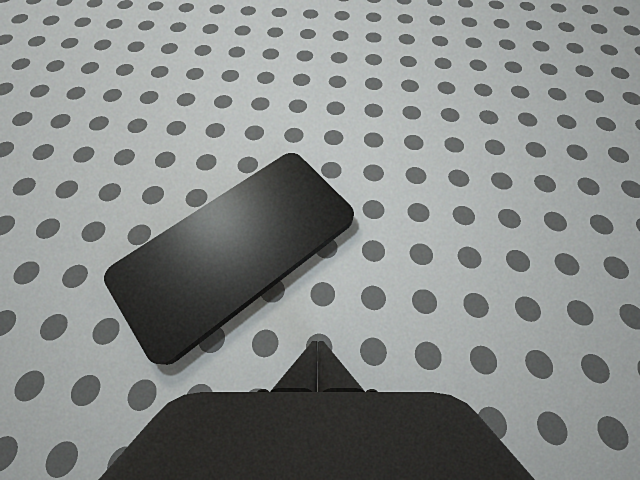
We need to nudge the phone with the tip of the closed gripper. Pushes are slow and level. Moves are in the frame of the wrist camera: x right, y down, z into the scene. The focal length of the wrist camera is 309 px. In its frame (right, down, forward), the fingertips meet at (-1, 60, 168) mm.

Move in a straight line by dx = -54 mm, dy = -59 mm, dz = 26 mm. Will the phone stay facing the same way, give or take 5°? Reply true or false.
true
